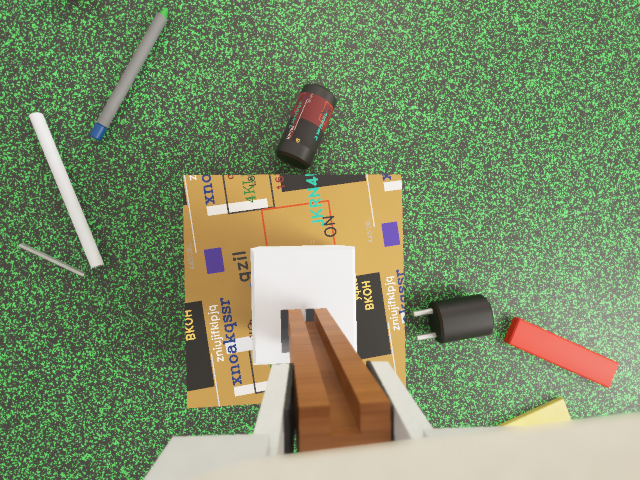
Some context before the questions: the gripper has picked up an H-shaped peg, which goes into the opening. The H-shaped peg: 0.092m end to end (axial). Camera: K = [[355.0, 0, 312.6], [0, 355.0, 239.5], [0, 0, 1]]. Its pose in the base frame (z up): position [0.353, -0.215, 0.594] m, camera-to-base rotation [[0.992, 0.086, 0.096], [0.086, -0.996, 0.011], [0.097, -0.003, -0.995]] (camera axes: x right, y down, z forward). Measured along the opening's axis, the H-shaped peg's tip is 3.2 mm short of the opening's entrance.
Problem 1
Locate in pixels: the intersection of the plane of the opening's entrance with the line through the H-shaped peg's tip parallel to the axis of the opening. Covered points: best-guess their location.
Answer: [307, 326]

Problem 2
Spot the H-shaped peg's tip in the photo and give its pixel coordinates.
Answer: [307, 328]

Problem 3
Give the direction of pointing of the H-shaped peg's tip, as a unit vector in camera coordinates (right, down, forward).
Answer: [-0.09, 0.00, 1.00]

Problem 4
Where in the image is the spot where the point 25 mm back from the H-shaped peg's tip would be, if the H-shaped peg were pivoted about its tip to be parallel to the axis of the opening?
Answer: [313, 344]

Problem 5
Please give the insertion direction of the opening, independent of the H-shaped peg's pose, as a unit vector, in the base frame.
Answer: [0.00, 0.00, -1.00]

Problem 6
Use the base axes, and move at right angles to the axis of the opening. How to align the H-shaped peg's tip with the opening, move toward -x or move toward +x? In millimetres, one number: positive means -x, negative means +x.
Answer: 1.9

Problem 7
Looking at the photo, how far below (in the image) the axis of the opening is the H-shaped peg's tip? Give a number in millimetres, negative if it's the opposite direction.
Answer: -1.8

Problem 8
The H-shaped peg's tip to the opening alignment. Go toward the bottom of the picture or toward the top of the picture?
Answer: Down

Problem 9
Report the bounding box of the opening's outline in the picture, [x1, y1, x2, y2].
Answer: [280, 308, 324, 352]

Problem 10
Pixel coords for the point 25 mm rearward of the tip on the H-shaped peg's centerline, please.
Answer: [312, 344]

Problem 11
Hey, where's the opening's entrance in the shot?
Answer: [302, 330]

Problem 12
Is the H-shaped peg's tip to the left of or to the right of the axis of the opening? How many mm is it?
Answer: Right, 2.1 mm

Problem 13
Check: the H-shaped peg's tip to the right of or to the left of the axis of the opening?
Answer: Right

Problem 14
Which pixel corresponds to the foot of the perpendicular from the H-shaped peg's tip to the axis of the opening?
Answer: [303, 332]

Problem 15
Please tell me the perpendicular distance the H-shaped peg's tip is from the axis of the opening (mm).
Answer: 2.8 mm
